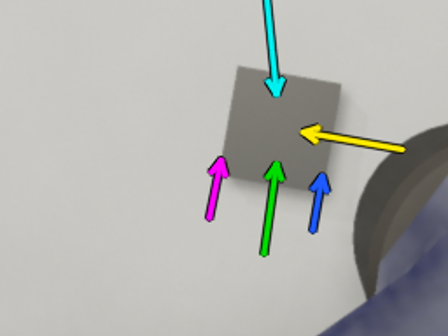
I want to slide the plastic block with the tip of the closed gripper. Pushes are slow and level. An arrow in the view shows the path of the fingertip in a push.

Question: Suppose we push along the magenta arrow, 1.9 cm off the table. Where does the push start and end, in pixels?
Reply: From [209, 218] to [221, 160]

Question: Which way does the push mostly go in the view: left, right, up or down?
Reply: up

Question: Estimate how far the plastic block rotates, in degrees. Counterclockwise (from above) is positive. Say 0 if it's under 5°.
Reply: -19
